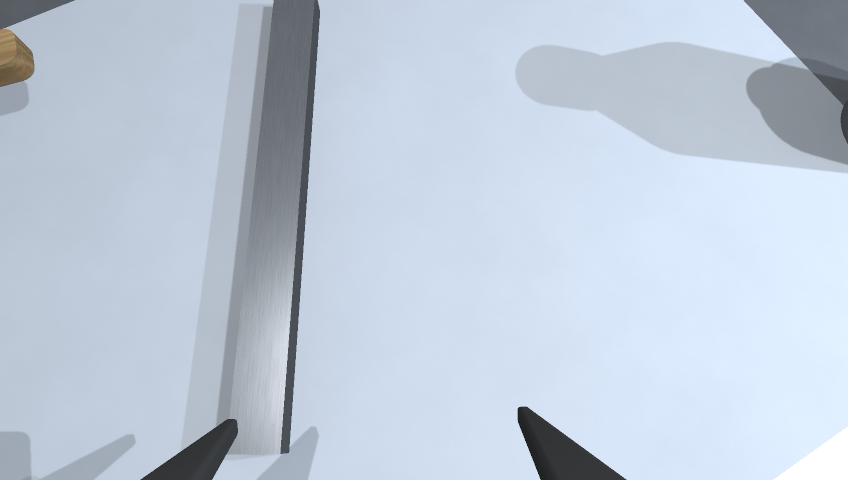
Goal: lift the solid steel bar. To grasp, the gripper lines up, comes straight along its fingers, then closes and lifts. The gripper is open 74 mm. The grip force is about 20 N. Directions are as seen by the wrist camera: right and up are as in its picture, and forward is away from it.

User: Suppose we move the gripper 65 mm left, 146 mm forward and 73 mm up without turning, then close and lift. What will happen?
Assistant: It's held firmly, and lifts cleanly.

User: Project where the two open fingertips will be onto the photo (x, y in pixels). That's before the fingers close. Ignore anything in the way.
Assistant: (206, 194) and (348, 189)

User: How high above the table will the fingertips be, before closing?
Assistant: 13 mm

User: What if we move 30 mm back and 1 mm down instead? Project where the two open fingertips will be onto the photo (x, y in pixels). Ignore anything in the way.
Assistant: (189, 477) and (541, 461)

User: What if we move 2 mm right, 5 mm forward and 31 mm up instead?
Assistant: (251, 306) and (522, 295)
